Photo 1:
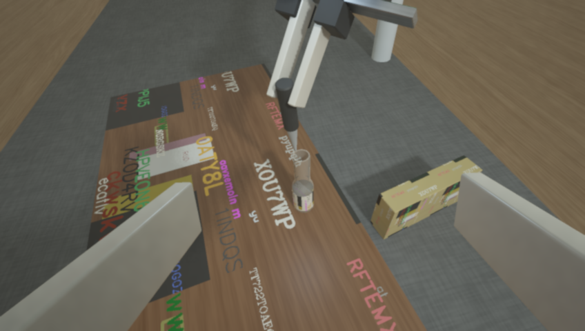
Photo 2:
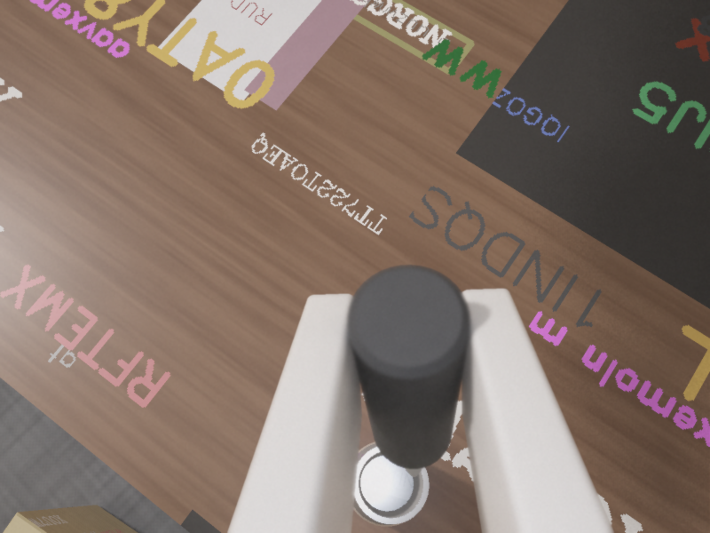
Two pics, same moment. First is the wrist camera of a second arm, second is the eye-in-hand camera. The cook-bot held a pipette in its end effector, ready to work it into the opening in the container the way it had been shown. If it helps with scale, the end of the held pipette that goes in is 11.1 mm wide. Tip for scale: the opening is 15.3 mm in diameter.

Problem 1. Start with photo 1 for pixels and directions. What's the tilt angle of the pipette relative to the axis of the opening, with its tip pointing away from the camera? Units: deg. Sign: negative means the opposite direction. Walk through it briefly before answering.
If it were straight, the pipette would be seen about 45° from end-on
It's seen about 35° from end-on
Its back end leans 45 - 35 = 10° toward the camera, so its tip points away from the camera
So: 10

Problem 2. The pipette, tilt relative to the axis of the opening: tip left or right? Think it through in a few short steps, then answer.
Tip at (295, 150)
50 mm back along its center line: (289, 116)
If it were straight, that would be at (292, 109)
The difference has a component of 3.1 px left
At about 1.16 px/mm, that's 3.1 / 1.16 = 2.7 mm
Its back end leans asin(2.7 / 50) = 3° that way, so its tip points right
So: Right

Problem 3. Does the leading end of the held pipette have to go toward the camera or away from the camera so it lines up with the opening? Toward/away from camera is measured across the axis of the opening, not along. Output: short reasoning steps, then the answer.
Tip at (295, 150), opening at (301, 155)
Gap along the axis ≈ 7.5 mm
Pushed straight in, it lands at (295, 155)
Its miss has a component of 0.6 px away from the camera
Scale that way ≈ 0.7 px/mm
Offset = 0.6 / 0.7 = 0.9 mm
So: Toward

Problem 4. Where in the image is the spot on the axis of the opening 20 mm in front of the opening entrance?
(300, 141)

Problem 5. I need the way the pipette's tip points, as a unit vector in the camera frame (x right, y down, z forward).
[0.08, 0.51, 0.86]

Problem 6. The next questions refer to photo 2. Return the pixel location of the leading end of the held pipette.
(413, 471)

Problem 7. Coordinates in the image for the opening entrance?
(390, 483)

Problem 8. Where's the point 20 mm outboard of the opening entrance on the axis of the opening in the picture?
(393, 484)

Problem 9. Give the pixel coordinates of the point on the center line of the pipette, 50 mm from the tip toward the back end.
(411, 409)

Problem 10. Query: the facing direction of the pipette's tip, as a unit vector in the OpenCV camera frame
[0.09, 0.47, 0.88]

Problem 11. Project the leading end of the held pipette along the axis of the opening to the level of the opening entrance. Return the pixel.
(411, 472)

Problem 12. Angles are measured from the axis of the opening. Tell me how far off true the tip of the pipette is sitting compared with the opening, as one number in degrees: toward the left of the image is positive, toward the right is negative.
-4°

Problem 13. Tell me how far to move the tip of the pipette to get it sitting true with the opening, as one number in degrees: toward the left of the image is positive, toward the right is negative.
4°
